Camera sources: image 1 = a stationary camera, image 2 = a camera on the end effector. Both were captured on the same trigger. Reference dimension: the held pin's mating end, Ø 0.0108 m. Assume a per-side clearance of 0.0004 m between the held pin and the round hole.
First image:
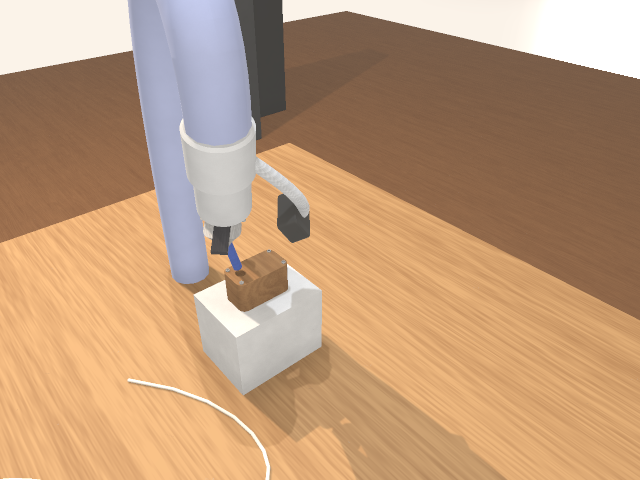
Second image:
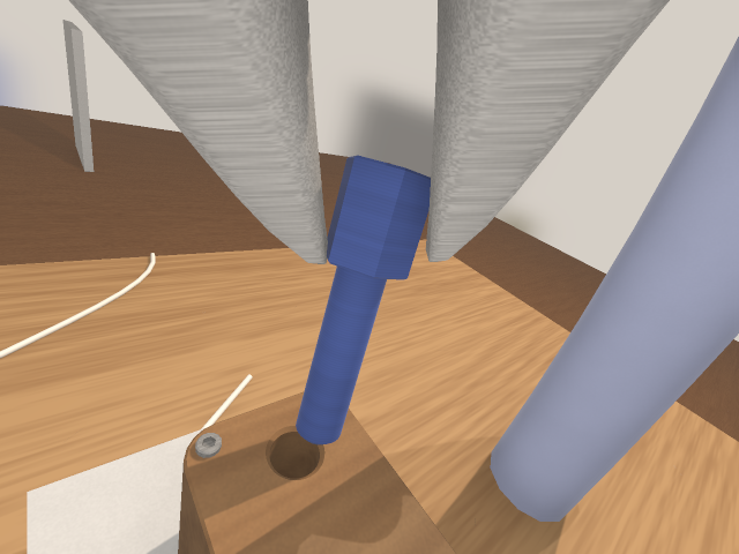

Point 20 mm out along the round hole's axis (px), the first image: (239, 259)
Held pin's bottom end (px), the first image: (238, 268)
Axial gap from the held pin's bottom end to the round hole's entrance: 3.9 mm
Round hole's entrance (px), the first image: (240, 272)
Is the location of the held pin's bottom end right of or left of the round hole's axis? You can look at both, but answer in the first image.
Left
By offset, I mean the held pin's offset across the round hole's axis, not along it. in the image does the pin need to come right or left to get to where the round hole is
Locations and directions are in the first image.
right
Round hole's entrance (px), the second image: (295, 451)
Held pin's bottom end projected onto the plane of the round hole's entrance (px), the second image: (313, 443)
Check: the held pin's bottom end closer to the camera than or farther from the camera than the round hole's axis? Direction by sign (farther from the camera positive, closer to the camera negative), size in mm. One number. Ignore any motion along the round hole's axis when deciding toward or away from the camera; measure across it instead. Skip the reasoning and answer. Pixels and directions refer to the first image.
4.2
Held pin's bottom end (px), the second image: (317, 432)
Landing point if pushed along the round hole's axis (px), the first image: (238, 271)
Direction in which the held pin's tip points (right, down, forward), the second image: [-0.27, 0.93, 0.23]
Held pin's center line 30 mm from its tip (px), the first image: (229, 248)
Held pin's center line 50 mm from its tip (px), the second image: (374, 227)
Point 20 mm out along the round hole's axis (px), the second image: (313, 390)
